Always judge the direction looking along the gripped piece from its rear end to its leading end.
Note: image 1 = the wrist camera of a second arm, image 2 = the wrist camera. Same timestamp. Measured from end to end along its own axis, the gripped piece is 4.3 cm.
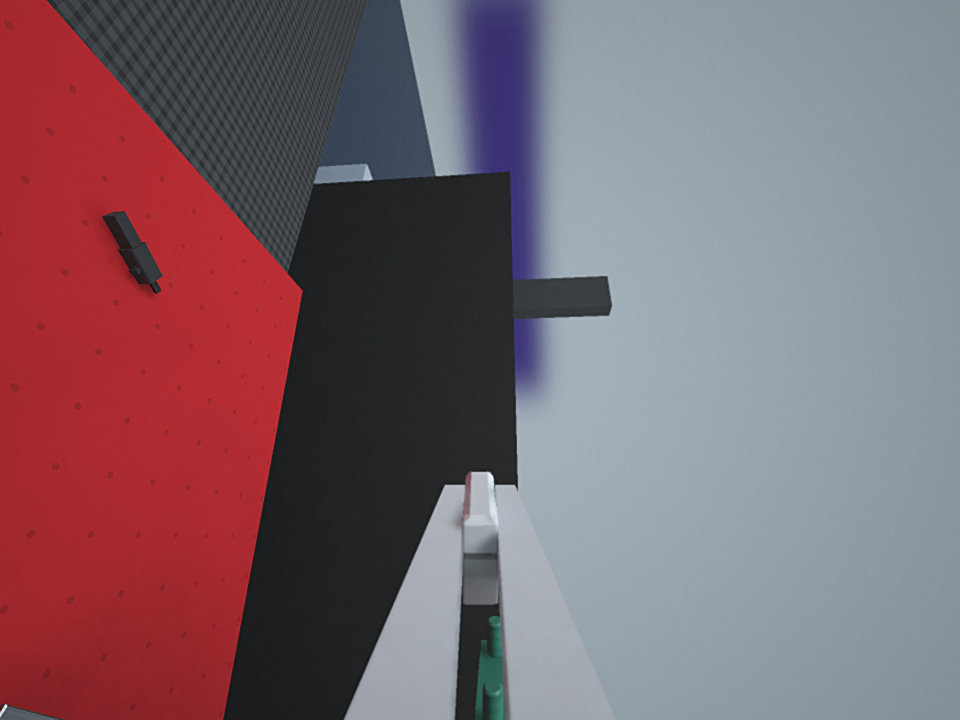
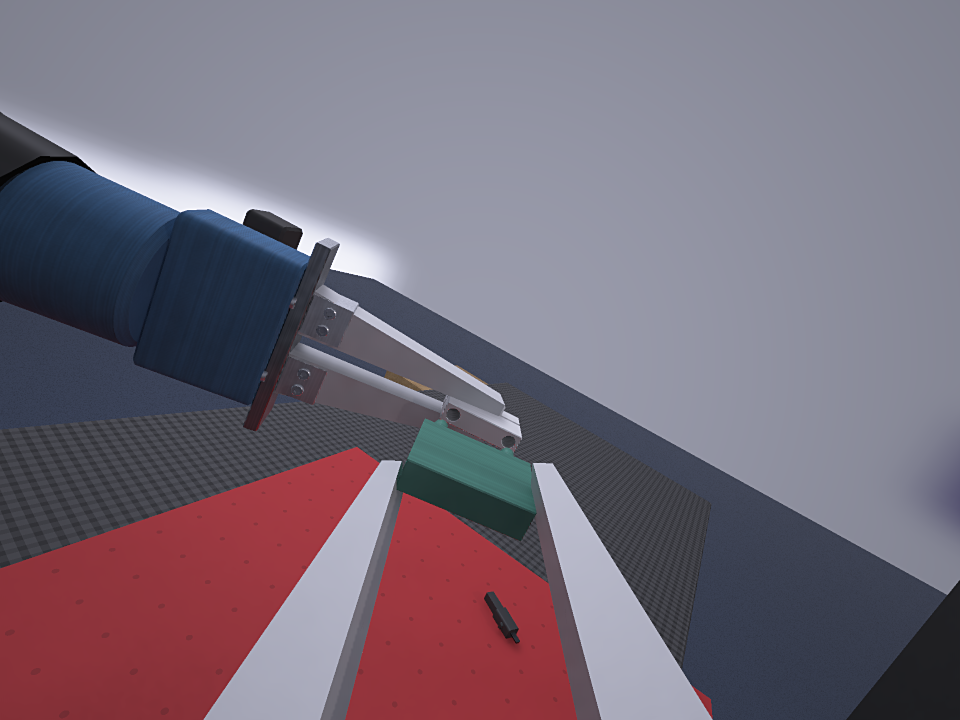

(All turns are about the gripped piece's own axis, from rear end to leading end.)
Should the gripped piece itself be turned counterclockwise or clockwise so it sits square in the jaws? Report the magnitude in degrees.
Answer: Counterclockwise, 22°

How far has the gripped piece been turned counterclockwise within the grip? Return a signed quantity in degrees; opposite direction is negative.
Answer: -22

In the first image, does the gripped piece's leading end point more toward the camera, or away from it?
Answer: Toward
